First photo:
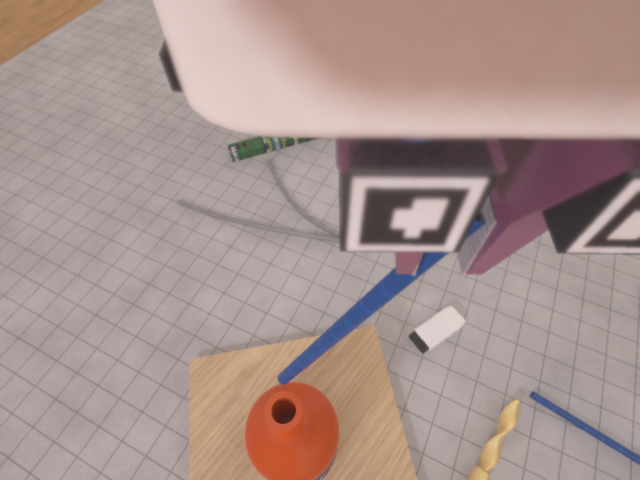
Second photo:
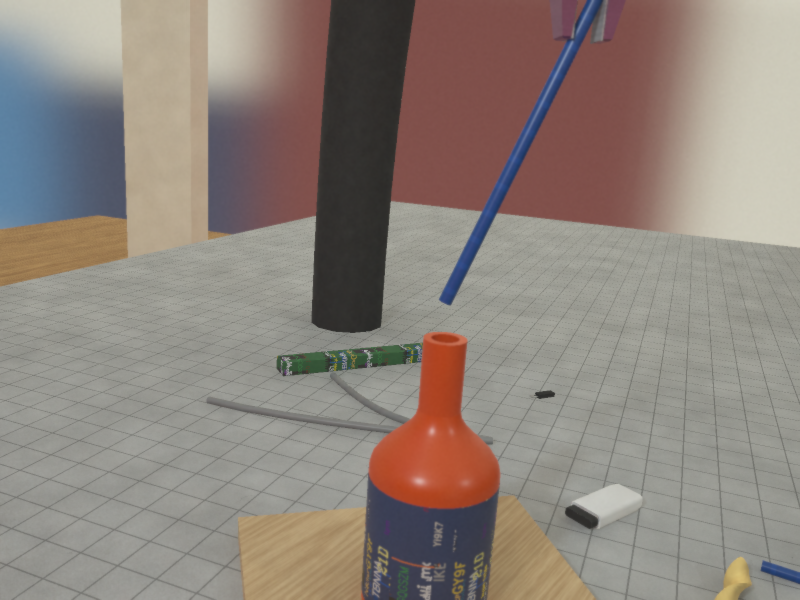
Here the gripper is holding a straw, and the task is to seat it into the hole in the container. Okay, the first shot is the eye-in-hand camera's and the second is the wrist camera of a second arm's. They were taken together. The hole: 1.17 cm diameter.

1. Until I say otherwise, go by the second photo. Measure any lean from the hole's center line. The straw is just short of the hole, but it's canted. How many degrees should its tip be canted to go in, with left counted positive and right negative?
-21°

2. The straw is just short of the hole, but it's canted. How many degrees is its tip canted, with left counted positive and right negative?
+21°

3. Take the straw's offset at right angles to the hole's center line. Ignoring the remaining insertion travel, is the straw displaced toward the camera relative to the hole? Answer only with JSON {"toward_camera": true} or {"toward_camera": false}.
{"toward_camera": false}

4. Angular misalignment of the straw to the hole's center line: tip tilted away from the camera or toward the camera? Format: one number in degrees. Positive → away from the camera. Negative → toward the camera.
-3

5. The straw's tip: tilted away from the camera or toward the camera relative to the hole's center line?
toward
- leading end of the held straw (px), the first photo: (283, 378)
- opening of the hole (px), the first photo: (283, 410)
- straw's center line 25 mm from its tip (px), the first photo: (300, 363)
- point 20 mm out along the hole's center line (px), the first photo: (279, 401)
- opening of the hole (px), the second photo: (445, 338)
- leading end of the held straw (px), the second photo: (444, 302)
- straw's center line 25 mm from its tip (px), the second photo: (471, 249)
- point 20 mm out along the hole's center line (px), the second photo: (449, 291)
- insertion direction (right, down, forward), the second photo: [-0.06, 0.97, 0.25]
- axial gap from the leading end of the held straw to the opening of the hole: 12 mm
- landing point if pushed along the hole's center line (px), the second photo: (442, 329)
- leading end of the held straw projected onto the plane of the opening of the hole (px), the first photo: (285, 385)

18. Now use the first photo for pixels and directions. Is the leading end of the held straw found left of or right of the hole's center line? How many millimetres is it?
0 mm
